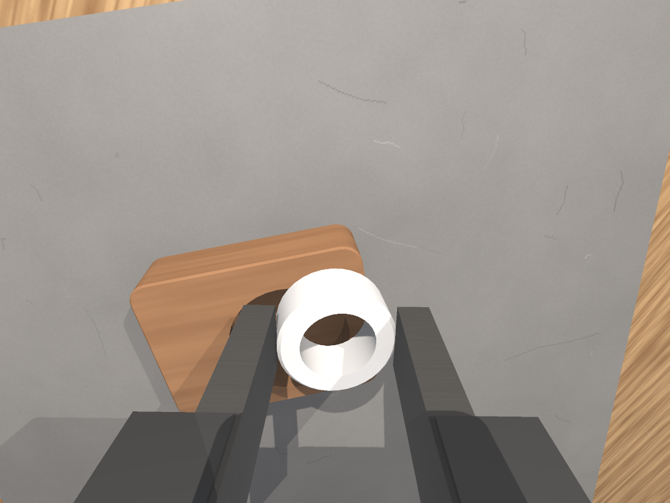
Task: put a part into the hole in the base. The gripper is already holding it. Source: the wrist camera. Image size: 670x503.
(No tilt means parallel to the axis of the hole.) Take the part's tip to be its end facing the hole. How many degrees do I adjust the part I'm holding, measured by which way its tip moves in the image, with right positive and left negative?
2°

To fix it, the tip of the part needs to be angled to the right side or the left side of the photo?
It needs to be angled to the right side.

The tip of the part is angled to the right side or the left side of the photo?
It is angled to the left side.

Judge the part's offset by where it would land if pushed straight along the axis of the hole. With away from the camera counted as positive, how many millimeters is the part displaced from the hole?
-8 mm

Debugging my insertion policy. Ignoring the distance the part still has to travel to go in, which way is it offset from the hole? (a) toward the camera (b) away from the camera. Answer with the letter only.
a

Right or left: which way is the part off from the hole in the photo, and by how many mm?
Right, 14 mm
